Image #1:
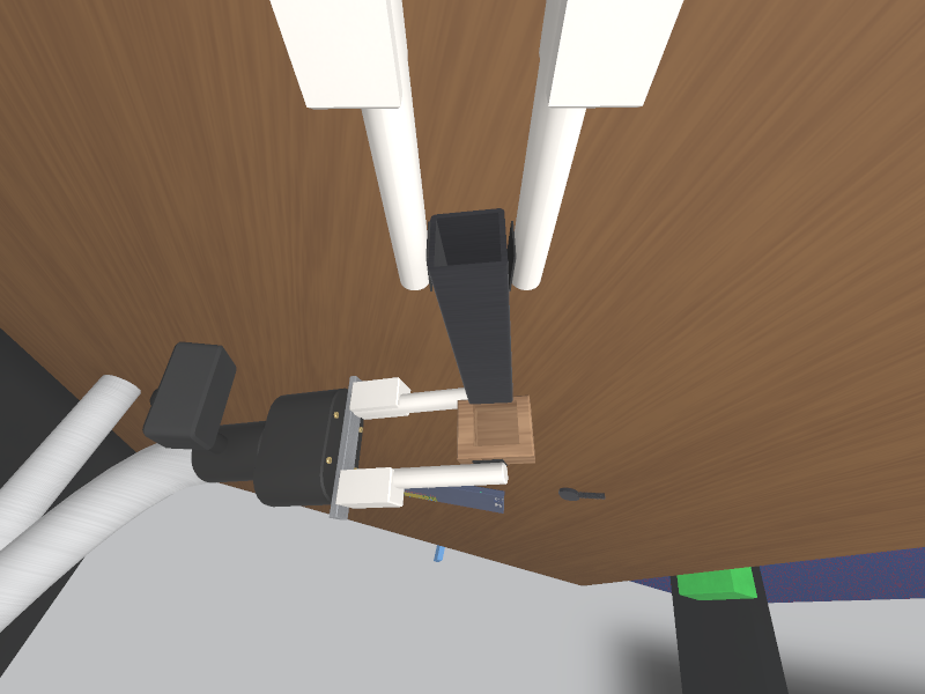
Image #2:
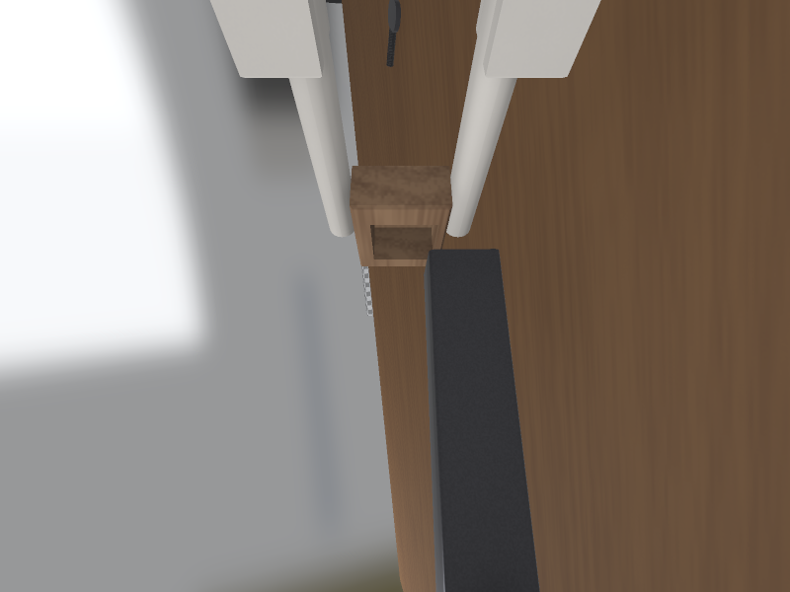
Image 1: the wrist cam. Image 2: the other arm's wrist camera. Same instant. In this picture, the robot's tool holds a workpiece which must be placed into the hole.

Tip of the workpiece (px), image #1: (490, 382)
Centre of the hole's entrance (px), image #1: (495, 423)
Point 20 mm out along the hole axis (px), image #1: (491, 413)
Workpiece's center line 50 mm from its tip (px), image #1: (484, 348)
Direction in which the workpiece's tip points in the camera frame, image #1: [0.12, 0.48, 0.87]
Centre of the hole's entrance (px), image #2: (404, 243)
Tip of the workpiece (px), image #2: (458, 263)
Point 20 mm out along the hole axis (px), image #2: (404, 281)
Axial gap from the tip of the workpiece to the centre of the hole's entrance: 0.012 m
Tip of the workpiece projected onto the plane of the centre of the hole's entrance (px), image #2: (456, 242)
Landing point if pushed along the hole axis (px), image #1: (492, 389)
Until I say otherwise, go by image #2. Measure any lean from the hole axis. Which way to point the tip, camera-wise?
Away from the camera.
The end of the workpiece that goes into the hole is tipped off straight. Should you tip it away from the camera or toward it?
away
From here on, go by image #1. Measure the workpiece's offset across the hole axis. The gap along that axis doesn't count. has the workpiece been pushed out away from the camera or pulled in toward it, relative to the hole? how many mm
pushed out away from the camera, 24 mm
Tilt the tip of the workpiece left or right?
Right
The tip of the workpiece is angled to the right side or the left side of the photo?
It is angled to the left side.
